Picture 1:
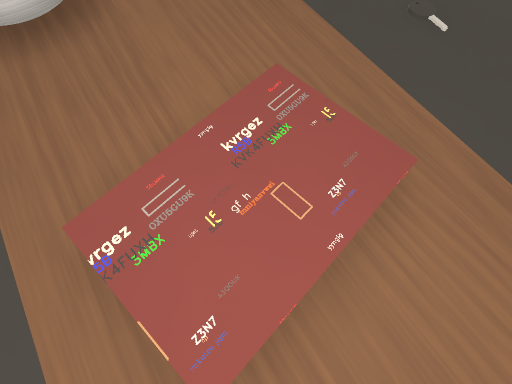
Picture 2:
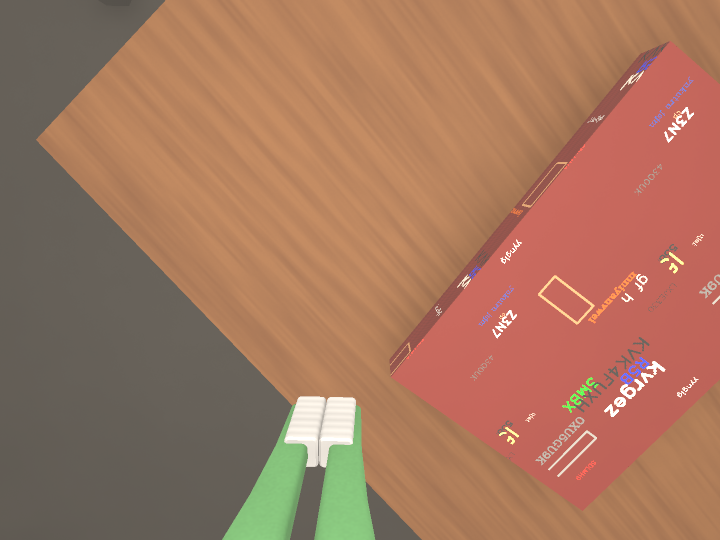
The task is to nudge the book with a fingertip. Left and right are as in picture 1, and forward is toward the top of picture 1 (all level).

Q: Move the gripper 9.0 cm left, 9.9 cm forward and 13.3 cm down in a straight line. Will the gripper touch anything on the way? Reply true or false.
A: true
